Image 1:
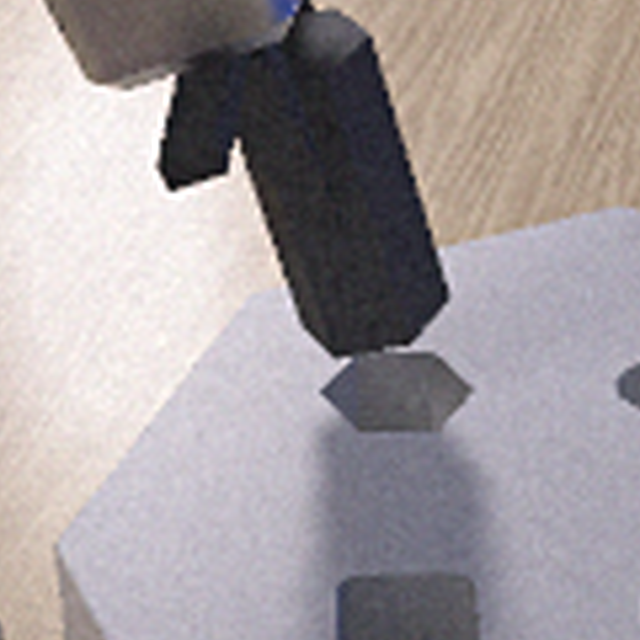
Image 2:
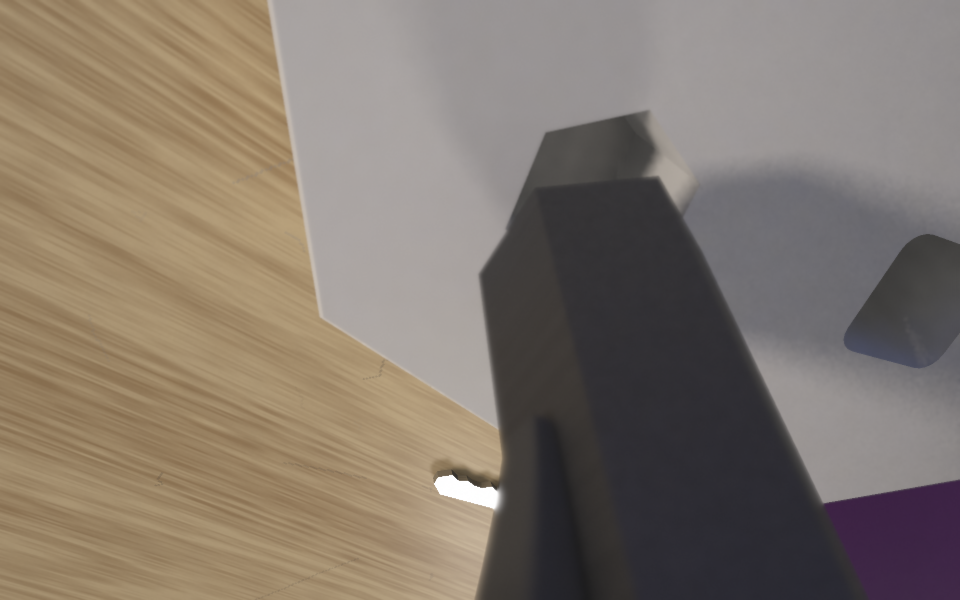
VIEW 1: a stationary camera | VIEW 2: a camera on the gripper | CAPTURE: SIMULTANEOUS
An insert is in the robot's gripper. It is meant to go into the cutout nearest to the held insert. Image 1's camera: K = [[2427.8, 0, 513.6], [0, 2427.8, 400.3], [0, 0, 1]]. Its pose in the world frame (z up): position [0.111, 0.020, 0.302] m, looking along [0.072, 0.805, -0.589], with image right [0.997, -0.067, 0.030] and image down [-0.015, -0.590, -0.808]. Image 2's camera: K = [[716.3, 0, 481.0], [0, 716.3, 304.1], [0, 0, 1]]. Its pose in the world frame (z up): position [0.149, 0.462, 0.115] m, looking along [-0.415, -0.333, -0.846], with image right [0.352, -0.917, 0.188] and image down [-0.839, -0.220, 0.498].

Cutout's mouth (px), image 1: [397, 390]
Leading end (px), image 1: [376, 313]
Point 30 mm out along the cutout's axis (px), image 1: [397, 264]
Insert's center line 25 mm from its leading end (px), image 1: [342, 208]
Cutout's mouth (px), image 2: [603, 206]
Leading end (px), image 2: [590, 263]
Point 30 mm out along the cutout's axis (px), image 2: [688, 304]
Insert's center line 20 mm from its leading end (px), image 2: [625, 376]
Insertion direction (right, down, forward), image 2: [-0.19, -0.50, 0.85]
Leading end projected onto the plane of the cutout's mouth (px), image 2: [560, 219]
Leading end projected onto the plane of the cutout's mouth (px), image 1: [376, 374]
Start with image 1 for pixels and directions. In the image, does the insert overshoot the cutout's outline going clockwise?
Yes.
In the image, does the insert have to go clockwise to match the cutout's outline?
No.
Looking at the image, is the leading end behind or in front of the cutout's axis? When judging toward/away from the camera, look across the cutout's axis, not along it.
Behind
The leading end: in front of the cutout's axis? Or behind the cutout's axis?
Behind
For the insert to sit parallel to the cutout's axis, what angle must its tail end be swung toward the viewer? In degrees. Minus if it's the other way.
0
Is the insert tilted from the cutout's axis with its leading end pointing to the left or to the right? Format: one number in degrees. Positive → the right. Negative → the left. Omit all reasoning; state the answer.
15
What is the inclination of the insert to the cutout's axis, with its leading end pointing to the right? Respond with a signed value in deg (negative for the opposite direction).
15
